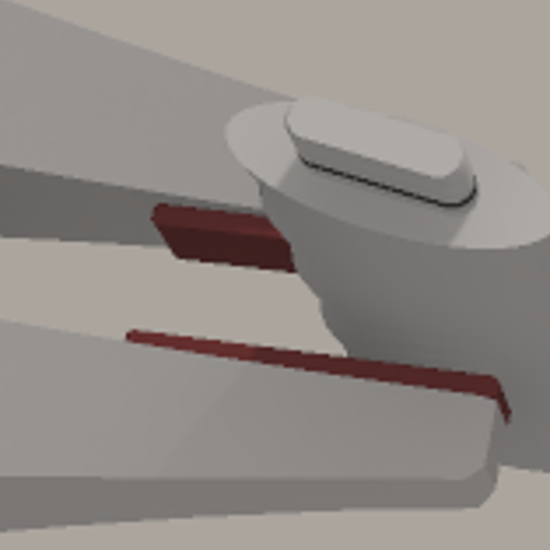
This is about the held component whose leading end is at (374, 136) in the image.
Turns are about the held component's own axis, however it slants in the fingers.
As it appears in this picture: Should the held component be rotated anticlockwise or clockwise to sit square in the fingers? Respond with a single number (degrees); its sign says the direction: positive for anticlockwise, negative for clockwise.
10
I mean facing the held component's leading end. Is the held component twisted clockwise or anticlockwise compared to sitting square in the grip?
Clockwise
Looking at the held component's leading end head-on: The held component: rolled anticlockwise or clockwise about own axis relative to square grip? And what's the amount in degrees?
Clockwise, 10°
